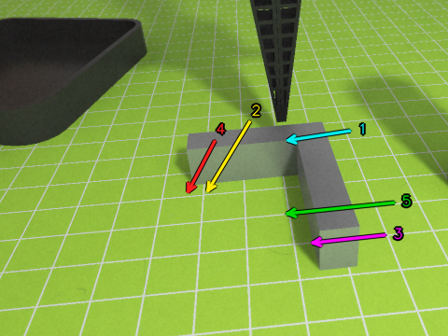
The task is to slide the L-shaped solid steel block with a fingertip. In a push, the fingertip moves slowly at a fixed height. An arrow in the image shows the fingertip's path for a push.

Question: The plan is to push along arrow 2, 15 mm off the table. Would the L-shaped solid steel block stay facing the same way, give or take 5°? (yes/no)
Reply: no
